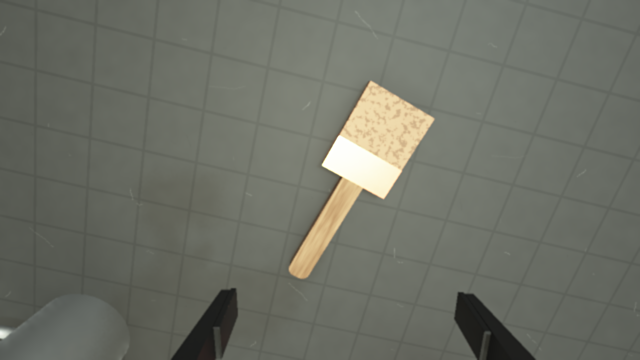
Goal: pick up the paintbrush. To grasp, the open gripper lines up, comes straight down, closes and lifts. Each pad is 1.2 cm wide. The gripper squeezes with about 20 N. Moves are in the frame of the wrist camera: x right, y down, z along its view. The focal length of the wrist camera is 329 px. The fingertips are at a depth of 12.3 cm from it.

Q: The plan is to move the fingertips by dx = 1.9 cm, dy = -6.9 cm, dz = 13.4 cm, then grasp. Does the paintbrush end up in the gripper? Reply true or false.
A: false

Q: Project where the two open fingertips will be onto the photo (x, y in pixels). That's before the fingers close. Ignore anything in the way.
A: (305, 149) and (409, 151)
